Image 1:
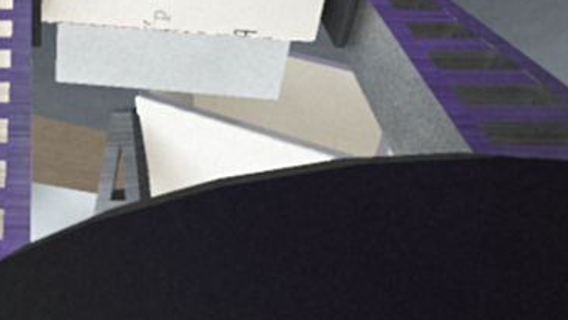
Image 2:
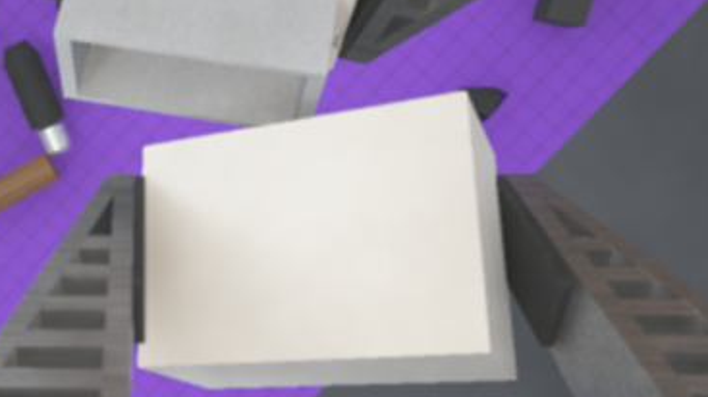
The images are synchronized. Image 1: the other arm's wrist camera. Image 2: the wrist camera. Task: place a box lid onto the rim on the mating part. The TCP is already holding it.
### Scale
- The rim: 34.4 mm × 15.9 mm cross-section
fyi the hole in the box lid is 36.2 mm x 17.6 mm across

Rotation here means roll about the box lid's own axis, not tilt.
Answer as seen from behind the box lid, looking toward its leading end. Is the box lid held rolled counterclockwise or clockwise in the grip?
Counterclockwise
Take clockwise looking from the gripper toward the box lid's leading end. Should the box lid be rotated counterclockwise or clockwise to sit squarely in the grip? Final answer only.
Clockwise
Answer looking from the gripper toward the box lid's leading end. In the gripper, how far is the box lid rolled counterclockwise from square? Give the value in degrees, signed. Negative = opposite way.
27.2
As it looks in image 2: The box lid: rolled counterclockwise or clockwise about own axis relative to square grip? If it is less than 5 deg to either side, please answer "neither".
Counterclockwise
